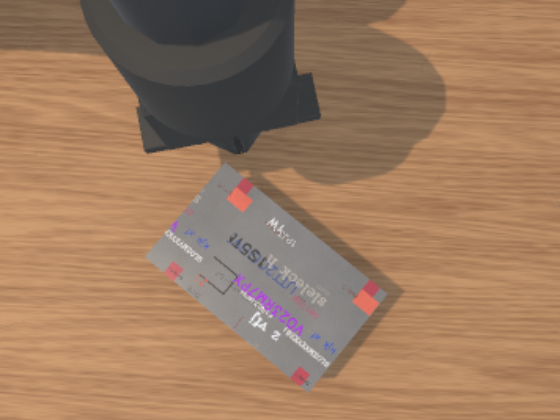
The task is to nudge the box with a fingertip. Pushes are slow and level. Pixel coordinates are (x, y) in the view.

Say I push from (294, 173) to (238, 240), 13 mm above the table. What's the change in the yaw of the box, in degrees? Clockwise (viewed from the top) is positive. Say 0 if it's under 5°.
-26
